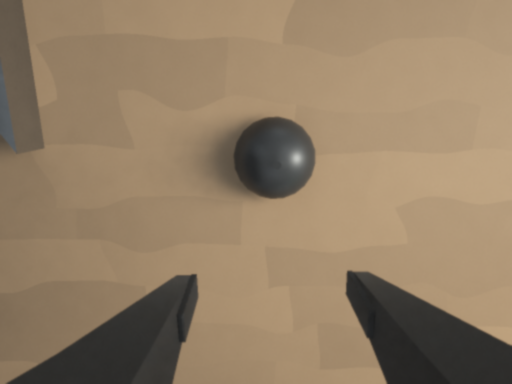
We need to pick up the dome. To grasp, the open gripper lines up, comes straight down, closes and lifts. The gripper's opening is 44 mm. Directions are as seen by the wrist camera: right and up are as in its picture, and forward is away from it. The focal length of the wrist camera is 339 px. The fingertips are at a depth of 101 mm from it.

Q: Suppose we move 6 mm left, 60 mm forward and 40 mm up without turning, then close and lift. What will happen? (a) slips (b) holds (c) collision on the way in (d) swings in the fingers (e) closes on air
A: e

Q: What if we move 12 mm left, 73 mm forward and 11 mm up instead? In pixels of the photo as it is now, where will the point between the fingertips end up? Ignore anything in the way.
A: (242, 224)

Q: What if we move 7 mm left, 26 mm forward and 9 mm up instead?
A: (248, 239)

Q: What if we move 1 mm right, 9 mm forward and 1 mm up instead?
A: (273, 271)

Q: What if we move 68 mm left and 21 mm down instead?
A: (44, 355)
